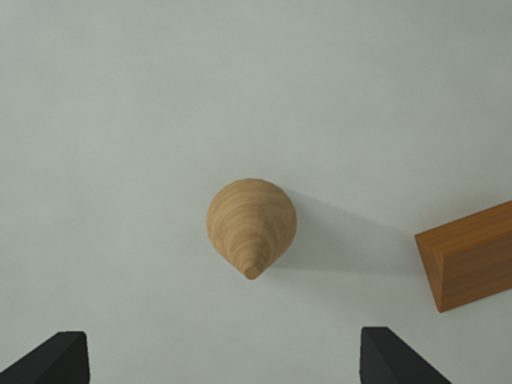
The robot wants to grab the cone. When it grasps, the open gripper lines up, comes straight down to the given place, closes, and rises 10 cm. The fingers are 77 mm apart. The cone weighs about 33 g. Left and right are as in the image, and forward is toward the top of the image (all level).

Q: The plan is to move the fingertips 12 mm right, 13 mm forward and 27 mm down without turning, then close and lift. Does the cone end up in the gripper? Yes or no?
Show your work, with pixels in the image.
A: Open fingertips: (154, 276) and (374, 273)
Their height above the table: 80 mm
Way in: clear.
Between the pads: nothing. They close 7 mm short of it.
Answer: No
